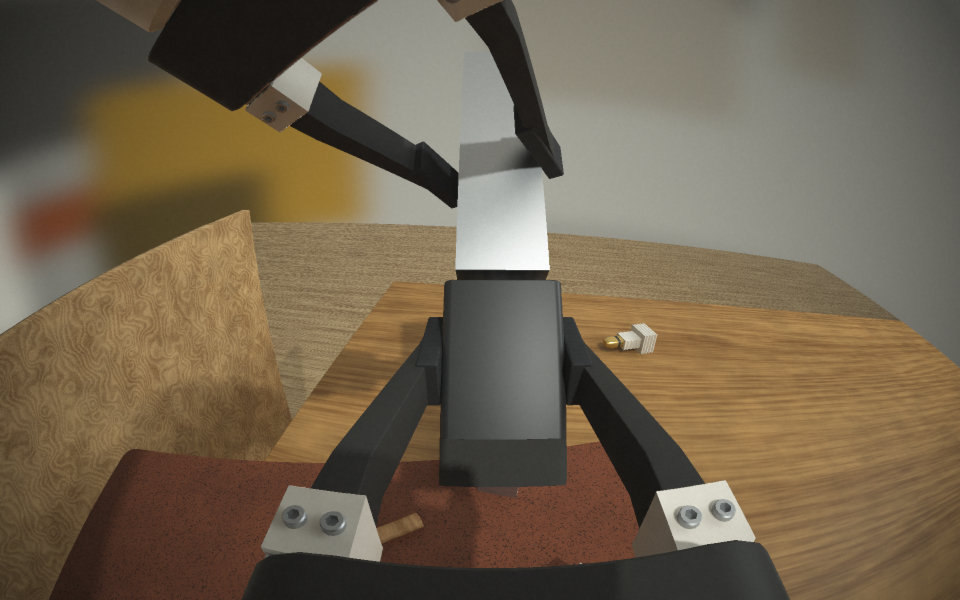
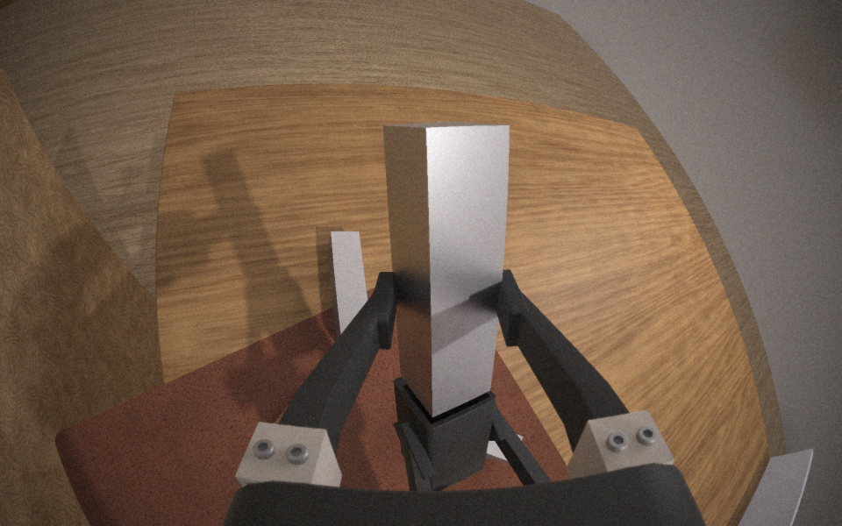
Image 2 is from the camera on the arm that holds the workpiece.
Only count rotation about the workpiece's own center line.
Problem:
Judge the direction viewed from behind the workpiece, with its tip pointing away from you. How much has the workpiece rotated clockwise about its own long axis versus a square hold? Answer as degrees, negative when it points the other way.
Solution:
-30
